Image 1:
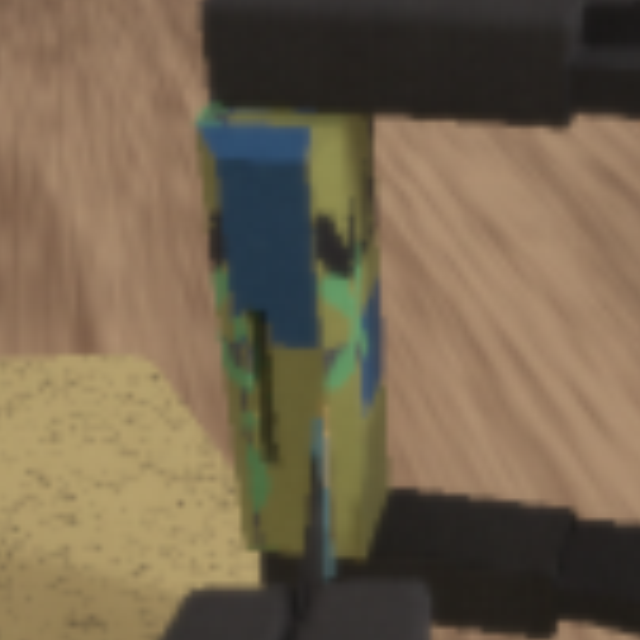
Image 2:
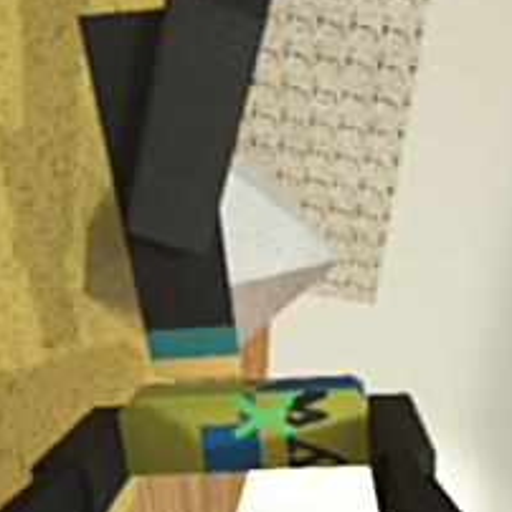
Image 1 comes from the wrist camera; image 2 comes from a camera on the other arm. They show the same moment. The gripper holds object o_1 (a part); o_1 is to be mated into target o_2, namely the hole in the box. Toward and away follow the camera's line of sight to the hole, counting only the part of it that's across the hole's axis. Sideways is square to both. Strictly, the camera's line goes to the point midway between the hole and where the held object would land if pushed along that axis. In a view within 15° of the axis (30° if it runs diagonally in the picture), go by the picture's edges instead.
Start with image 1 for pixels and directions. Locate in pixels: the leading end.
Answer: (326, 468)
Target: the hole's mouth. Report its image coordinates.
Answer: (263, 391)
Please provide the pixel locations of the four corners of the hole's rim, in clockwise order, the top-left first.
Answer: (246, 311), (263, 312), (278, 467), (262, 466)
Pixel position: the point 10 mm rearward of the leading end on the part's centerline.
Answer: (320, 528)
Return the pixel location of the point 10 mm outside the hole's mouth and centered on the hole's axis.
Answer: (237, 446)
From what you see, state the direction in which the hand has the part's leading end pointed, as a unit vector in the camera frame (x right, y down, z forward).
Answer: [0.03, -0.66, 0.75]
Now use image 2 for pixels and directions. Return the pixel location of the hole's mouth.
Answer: (233, 383)
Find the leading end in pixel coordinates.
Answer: (198, 375)
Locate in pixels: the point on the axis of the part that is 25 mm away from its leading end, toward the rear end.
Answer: (176, 248)
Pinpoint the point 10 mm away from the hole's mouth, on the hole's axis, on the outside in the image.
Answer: (228, 336)
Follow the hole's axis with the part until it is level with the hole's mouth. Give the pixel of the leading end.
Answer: (200, 396)
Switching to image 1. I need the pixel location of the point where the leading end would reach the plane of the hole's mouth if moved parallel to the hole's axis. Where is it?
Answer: (335, 444)
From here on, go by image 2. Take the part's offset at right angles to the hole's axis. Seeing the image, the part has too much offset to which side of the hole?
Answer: The left
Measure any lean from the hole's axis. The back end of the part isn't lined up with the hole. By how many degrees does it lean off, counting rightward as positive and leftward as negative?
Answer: -2°
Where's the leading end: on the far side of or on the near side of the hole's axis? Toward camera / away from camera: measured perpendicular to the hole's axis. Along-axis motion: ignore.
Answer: Near side
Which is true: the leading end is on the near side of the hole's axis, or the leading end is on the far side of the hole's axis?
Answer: Near side
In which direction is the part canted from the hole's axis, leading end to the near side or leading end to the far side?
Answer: Far side
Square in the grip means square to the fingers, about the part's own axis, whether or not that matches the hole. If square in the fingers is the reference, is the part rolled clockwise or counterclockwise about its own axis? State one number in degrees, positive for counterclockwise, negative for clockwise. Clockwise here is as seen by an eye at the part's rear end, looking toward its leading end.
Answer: -3
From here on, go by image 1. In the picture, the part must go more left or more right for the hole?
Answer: More left
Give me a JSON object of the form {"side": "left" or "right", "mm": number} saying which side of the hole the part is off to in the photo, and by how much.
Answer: {"side": "right", "mm": 8.8}
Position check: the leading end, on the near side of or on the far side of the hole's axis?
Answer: Far side
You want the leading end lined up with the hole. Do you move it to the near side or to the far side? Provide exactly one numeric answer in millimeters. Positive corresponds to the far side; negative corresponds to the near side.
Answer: -2.3
